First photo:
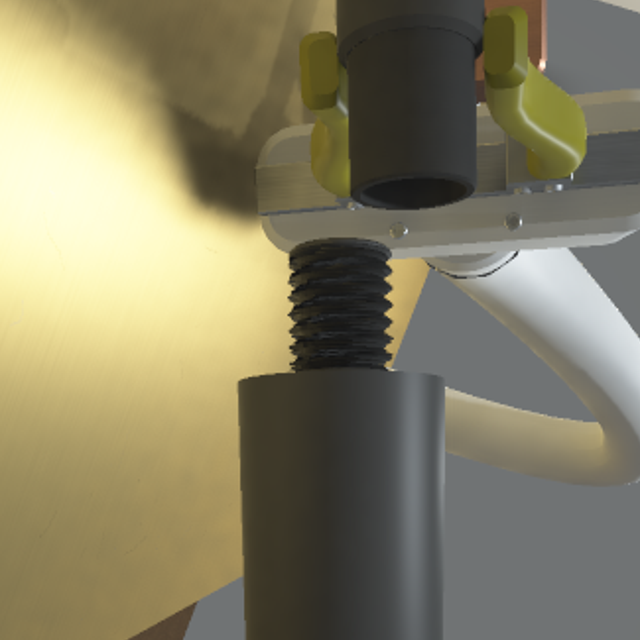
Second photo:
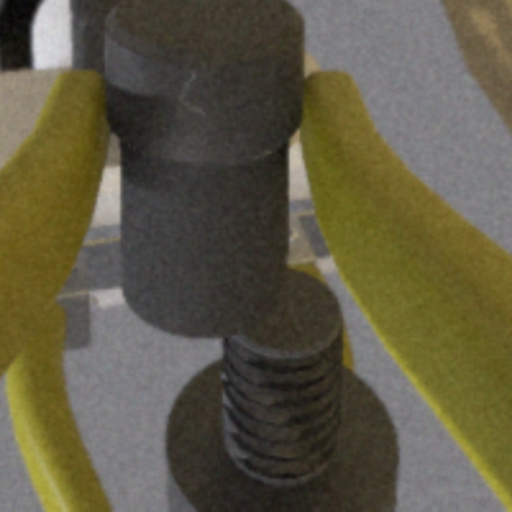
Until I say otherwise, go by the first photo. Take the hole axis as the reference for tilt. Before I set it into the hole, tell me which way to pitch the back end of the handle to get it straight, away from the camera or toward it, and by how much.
Away from the camera by 3°
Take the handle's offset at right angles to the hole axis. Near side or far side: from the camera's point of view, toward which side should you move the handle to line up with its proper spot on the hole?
Far side
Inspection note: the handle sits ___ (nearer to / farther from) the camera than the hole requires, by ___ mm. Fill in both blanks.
Nearer to, 7.5 mm
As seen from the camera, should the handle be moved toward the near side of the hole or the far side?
far
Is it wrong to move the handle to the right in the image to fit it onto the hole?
No
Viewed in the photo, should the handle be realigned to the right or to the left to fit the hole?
Right
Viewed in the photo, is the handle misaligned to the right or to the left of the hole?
Left
